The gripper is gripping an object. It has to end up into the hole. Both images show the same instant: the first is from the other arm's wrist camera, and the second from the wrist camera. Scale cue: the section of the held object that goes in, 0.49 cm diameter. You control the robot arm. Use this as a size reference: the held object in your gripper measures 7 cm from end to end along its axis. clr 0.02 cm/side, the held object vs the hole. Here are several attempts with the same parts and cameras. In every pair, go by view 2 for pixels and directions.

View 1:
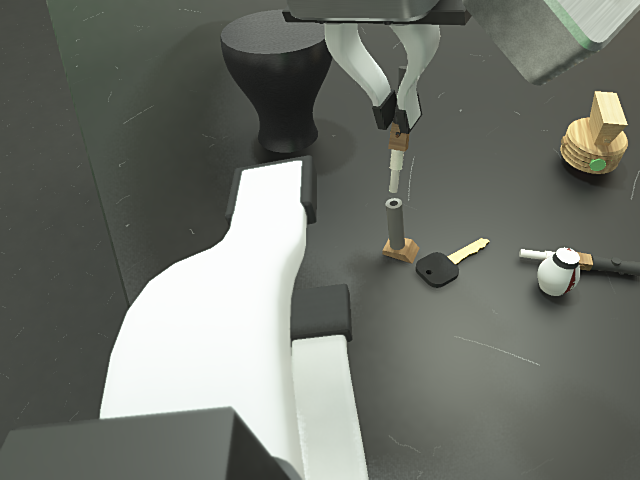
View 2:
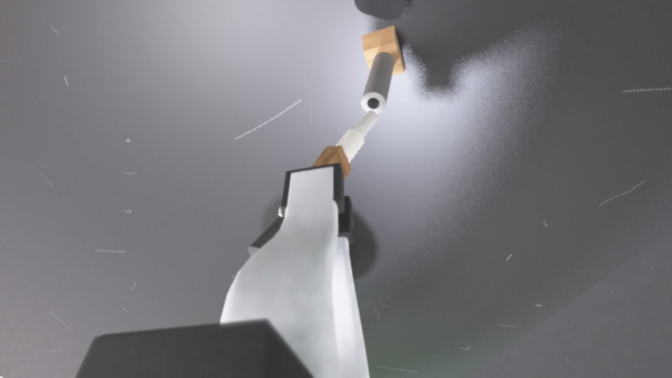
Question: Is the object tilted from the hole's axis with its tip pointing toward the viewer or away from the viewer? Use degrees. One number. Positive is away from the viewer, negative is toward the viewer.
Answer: -3
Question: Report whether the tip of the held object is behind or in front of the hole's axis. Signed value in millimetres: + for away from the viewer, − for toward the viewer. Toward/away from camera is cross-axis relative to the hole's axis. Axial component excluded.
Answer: -1.4
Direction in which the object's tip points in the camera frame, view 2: [0.47, -0.65, 0.59]

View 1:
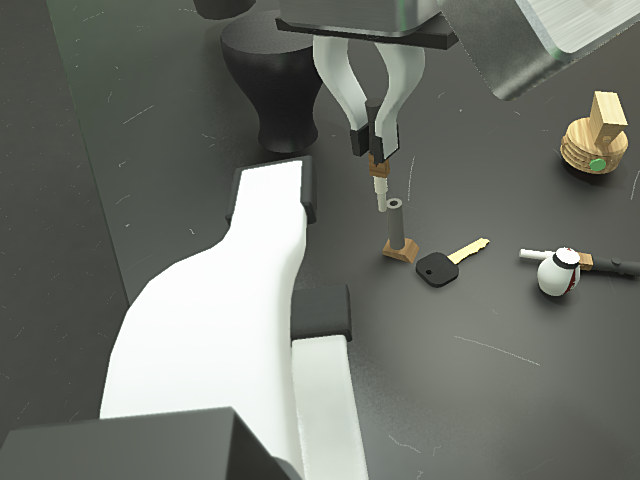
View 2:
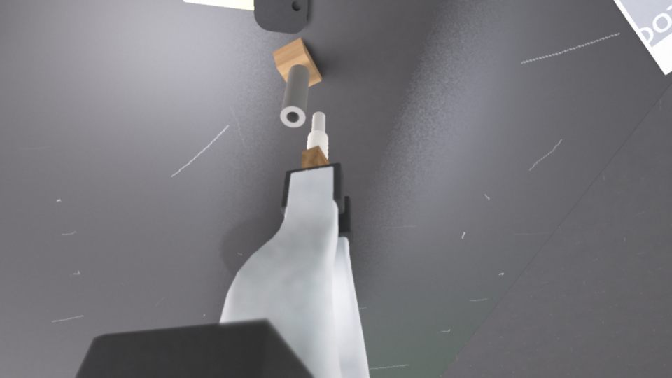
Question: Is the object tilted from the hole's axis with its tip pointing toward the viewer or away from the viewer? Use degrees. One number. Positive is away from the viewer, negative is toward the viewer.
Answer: 2
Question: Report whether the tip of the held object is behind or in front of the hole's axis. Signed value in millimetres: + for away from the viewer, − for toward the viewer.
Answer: -3.8
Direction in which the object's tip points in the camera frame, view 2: [-0.01, -0.69, 0.73]

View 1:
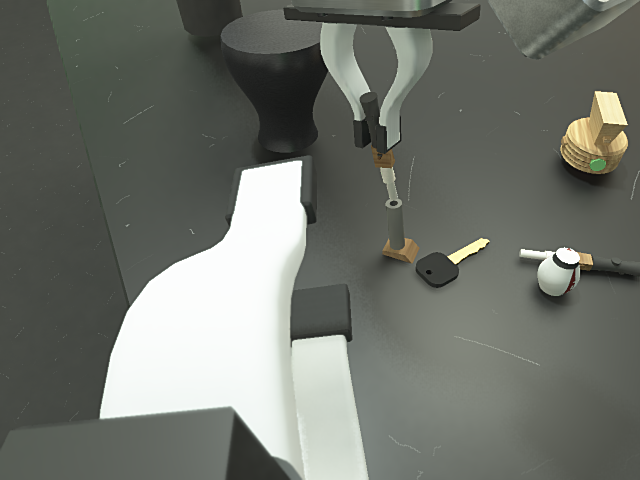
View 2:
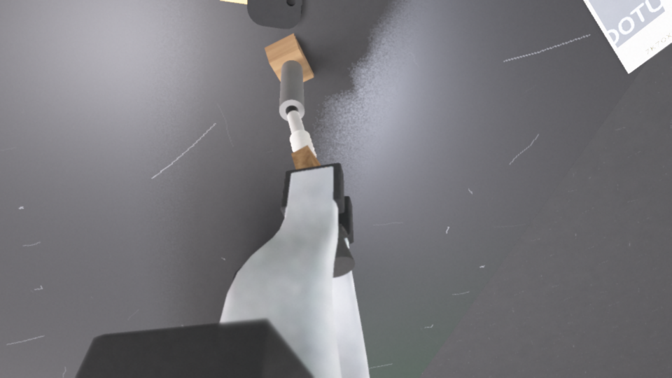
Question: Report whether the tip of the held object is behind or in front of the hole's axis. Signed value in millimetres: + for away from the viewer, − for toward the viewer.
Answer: -1.2
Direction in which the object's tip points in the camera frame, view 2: [-0.24, -0.69, 0.69]

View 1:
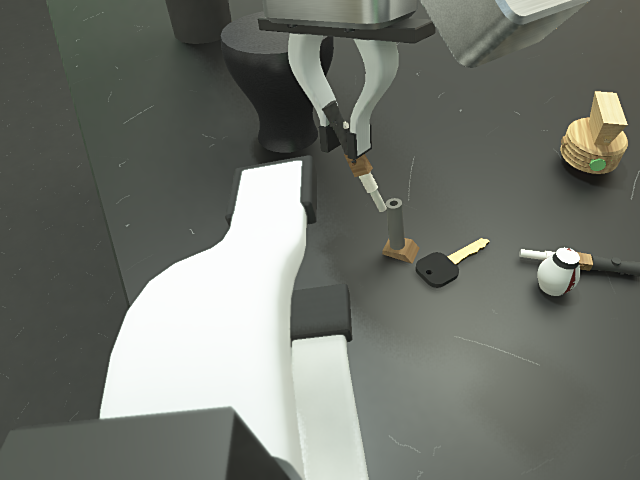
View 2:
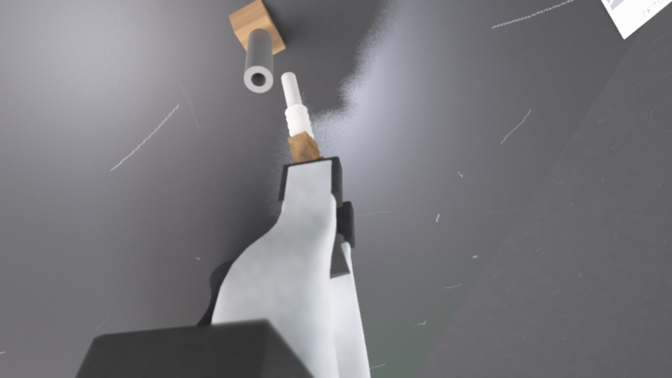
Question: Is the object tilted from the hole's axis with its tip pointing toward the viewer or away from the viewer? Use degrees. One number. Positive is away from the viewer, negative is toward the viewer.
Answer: -22
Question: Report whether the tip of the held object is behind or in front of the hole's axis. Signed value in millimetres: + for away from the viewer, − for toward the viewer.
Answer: -2.6
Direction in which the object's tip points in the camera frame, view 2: [-0.23, -0.89, 0.39]
